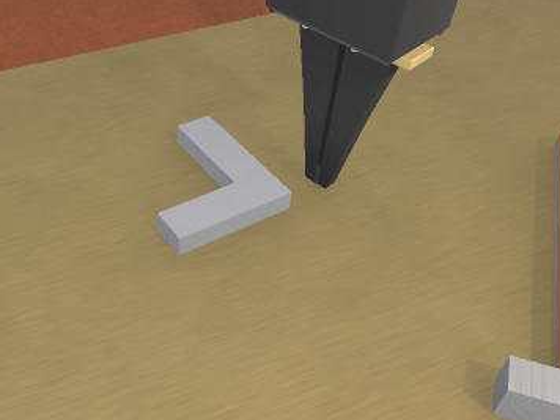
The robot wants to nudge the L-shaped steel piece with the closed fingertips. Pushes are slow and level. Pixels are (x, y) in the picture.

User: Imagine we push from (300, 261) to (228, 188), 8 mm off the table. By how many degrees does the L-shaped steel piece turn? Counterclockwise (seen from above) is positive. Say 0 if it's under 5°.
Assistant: 0
